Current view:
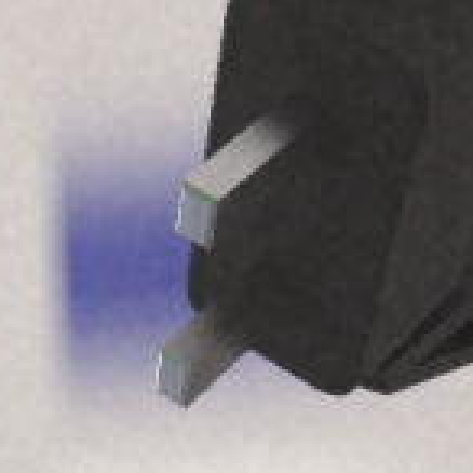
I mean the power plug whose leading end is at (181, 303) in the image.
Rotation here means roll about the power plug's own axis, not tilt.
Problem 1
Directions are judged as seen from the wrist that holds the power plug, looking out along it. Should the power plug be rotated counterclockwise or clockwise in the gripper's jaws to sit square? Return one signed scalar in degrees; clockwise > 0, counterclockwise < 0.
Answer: 17

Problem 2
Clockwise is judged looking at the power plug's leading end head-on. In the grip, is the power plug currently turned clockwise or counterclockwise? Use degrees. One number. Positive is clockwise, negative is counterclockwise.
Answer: 17

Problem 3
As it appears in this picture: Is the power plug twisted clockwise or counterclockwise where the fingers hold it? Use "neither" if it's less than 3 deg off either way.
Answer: Clockwise
